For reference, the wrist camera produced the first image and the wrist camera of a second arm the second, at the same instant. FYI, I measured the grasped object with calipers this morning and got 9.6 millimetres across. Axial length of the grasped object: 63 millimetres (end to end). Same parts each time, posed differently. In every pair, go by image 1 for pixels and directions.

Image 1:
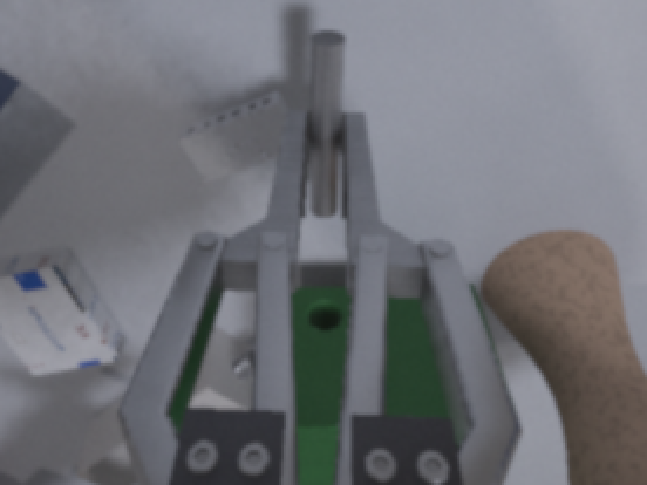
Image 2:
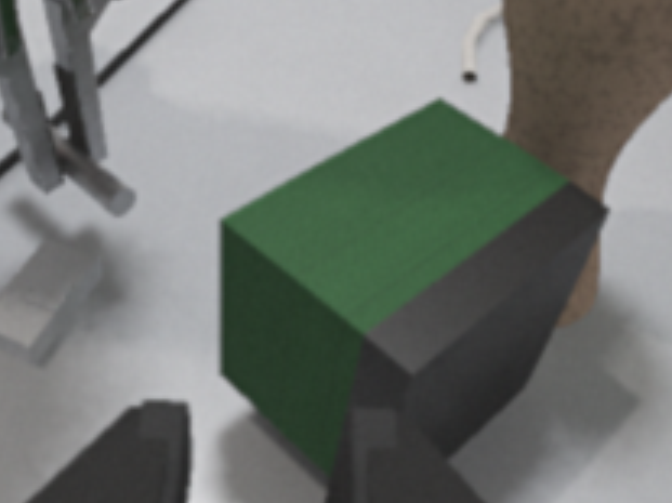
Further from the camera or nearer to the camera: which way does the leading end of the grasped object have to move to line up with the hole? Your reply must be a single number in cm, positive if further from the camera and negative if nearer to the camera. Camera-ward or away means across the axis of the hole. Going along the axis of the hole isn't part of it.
0.14

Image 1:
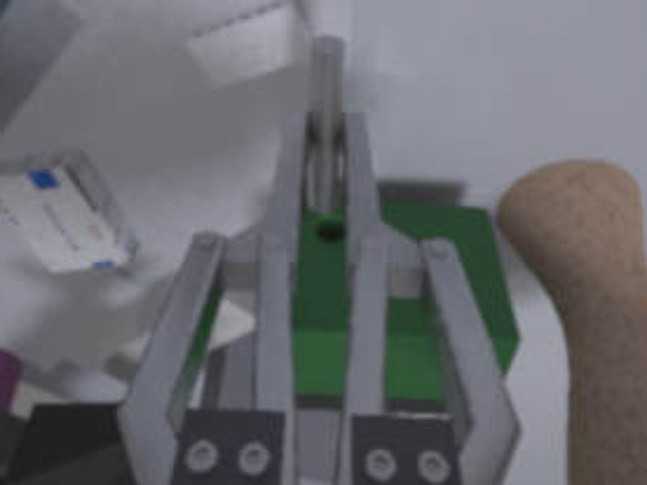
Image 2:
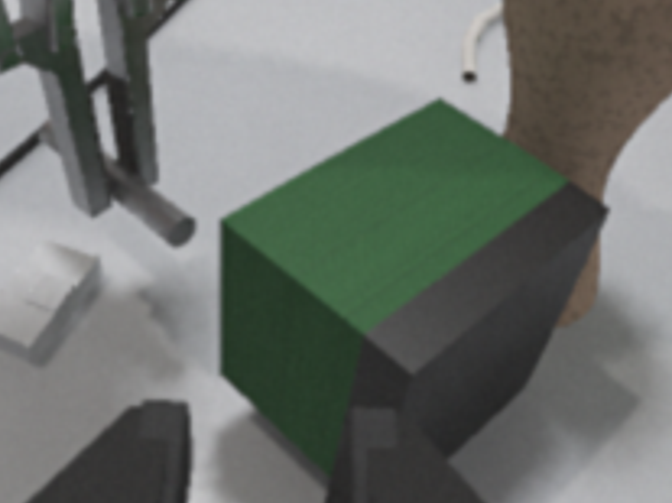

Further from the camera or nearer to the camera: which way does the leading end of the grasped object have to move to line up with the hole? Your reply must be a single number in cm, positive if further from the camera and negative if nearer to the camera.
1.17

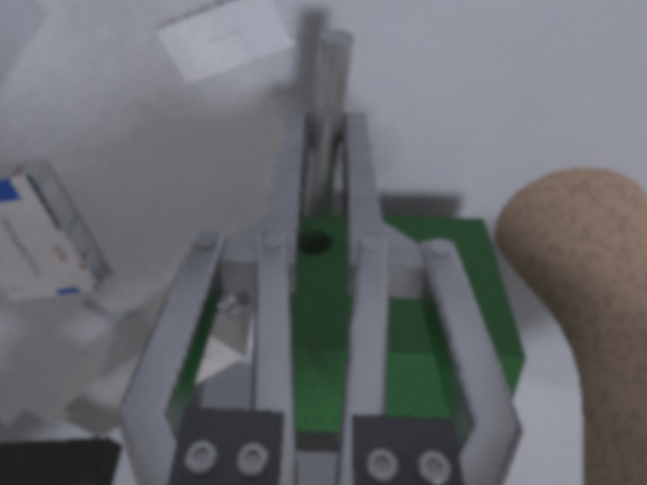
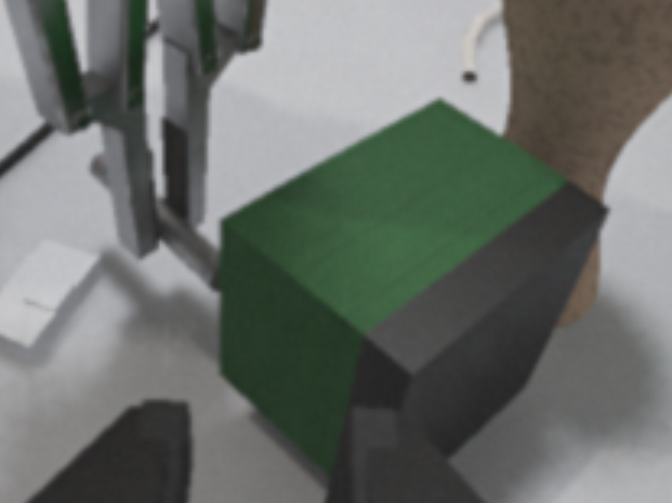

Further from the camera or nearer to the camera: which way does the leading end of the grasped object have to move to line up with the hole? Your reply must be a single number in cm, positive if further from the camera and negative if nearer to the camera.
0.12

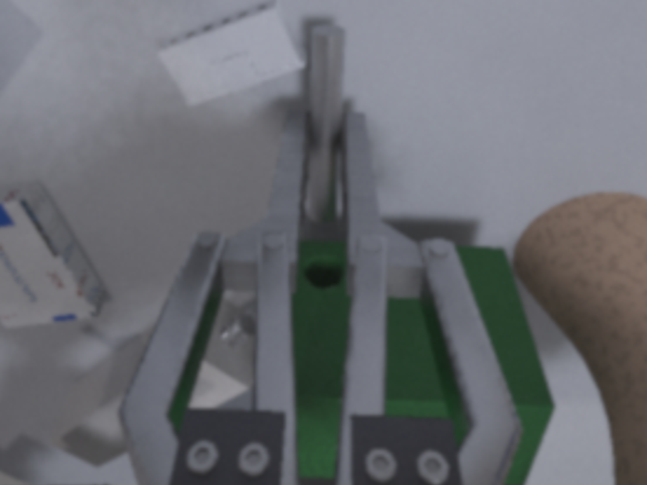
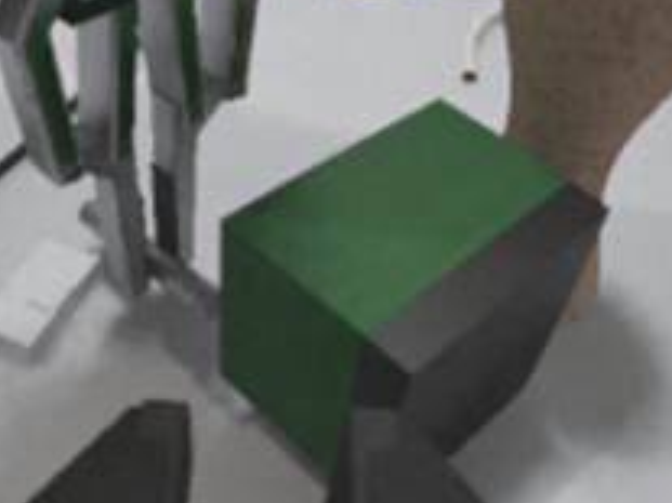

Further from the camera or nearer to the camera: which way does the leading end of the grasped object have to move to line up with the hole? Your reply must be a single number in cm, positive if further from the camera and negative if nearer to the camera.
-0.98
